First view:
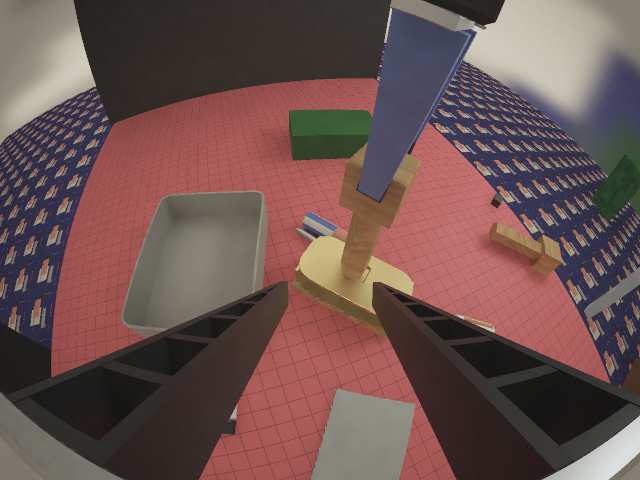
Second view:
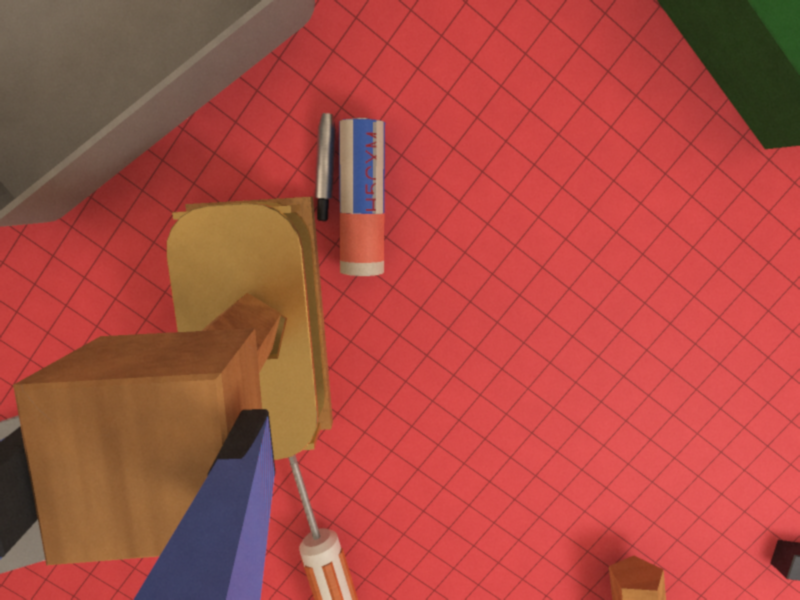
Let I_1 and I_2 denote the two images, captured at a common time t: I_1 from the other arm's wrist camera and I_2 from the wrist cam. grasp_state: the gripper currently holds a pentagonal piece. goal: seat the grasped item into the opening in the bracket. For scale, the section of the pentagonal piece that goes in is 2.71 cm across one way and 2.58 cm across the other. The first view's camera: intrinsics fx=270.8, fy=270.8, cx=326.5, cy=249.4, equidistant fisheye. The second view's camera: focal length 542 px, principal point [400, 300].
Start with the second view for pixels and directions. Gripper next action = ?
Swing the pentagonal piece's tail end 3.6° to the left, pivoting on its tip. Shift the pentagonal piece 0.8 mm to the right and 3.1 mm toward the bottom of the picture. Then guide it straight in.
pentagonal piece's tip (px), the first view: [353, 268]
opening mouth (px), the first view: [355, 269]
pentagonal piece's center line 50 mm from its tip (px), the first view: [363, 235]
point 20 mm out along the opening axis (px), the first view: [359, 258]
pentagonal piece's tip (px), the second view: [250, 325]
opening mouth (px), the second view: [253, 331]
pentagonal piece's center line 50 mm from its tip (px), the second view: [222, 359]
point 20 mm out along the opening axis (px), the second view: [240, 344]
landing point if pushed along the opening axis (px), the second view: [250, 324]
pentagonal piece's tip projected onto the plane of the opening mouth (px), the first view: [352, 268]

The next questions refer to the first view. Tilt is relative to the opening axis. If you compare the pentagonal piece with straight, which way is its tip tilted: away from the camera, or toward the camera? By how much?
Toward the camera, 3.6 degrees

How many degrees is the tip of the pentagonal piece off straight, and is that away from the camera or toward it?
3.6°, toward the camera
